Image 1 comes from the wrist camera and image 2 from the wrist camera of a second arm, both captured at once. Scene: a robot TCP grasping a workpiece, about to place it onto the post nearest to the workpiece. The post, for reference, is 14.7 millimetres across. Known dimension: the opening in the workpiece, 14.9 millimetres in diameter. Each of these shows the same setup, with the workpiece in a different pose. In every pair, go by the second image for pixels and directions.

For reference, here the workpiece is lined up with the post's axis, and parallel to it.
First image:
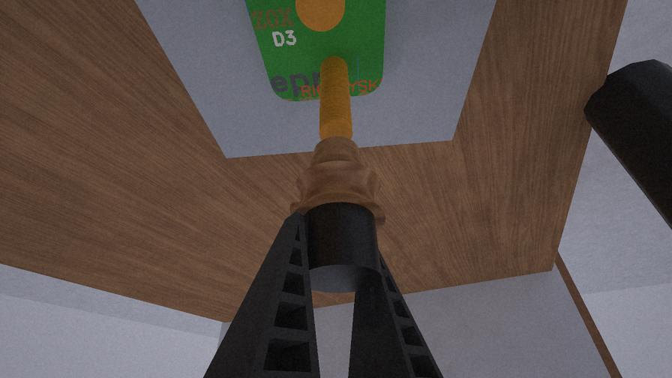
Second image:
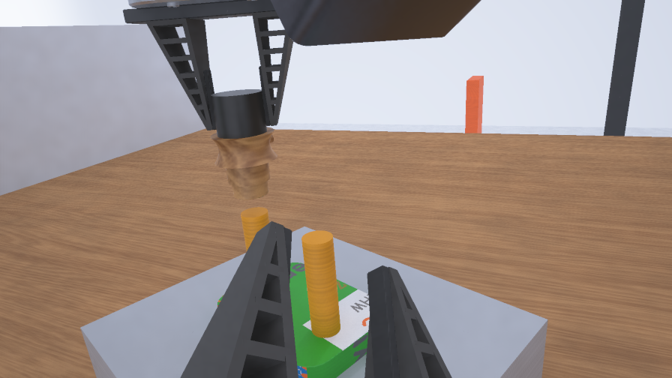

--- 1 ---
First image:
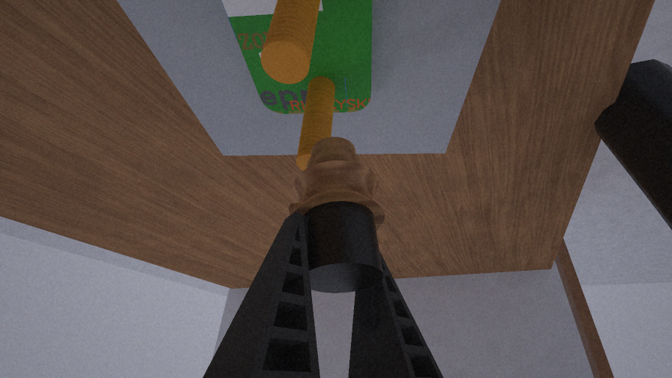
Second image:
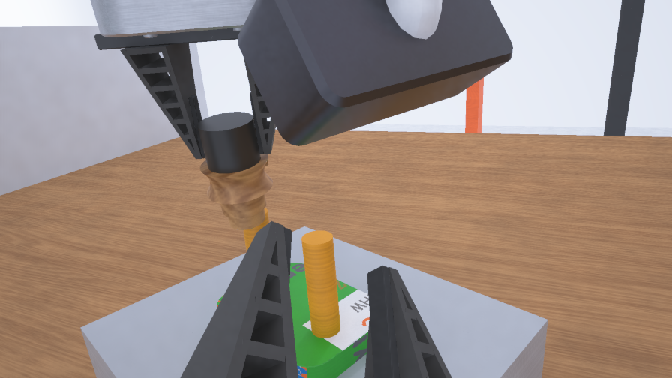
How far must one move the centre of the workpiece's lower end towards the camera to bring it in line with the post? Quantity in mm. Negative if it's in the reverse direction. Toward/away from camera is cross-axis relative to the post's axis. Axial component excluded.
-14

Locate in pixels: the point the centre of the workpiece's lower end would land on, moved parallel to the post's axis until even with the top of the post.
(248, 223)

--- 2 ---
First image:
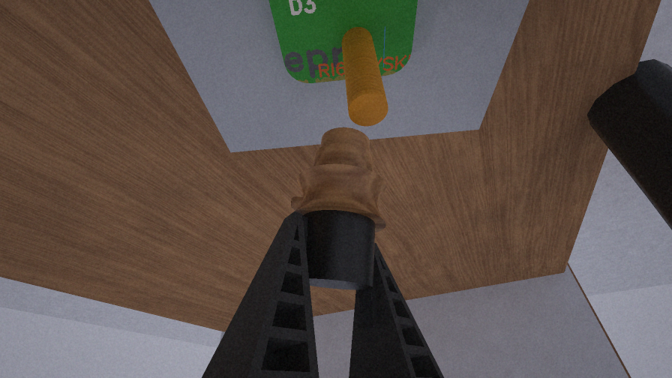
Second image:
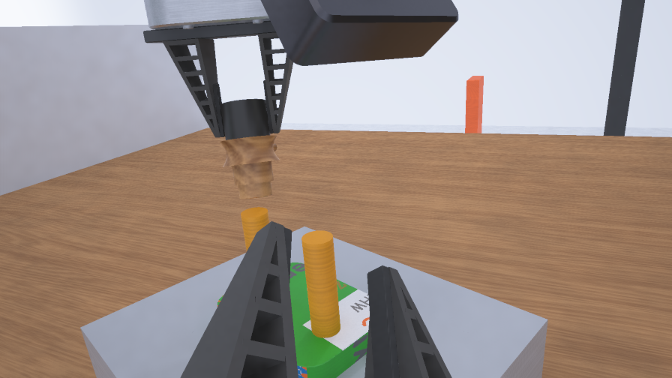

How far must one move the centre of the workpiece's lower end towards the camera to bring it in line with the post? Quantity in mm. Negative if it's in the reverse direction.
14

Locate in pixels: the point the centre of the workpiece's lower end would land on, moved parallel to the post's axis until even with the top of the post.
(257, 203)

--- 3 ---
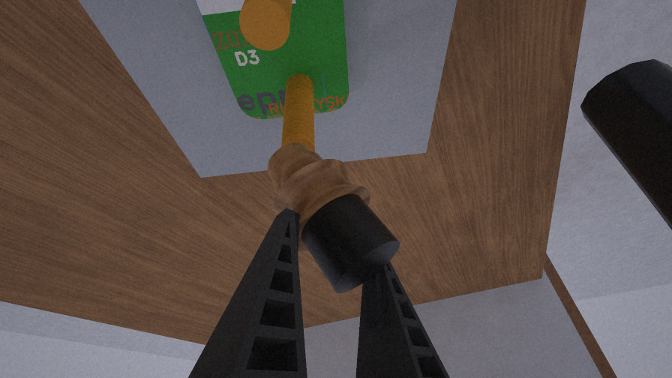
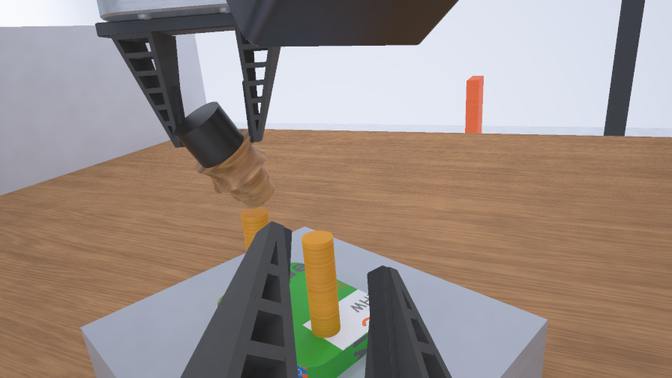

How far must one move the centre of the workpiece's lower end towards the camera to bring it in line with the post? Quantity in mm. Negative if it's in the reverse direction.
-1

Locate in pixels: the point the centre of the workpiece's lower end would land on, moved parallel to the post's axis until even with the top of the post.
(262, 211)
